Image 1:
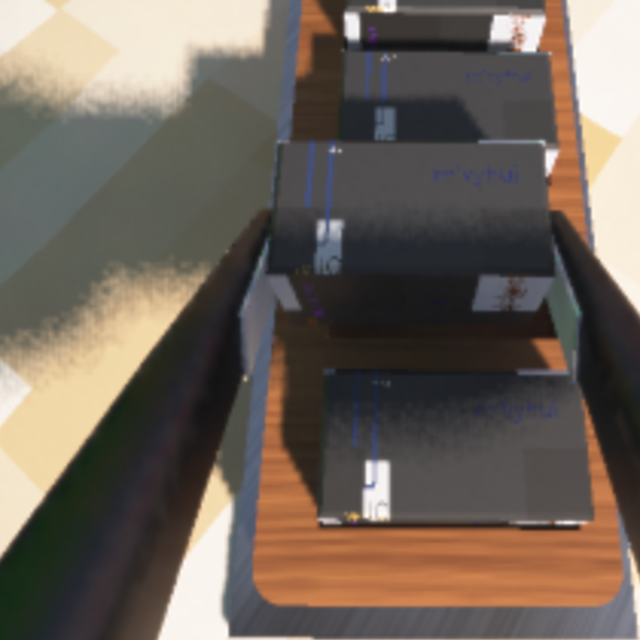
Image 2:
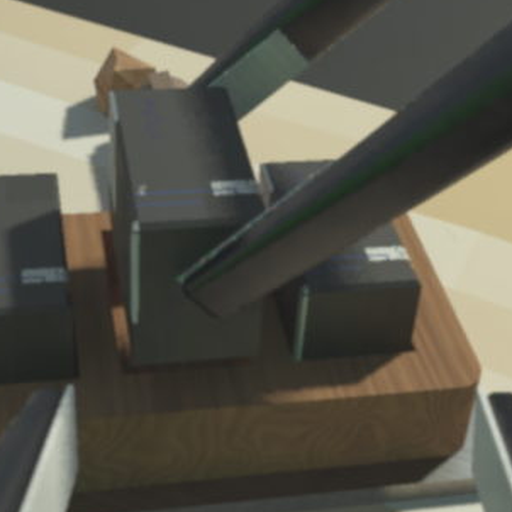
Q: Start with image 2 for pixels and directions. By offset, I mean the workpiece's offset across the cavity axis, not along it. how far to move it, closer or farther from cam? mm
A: farther, 7.0 mm
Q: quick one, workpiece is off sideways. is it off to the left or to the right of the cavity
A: to the right
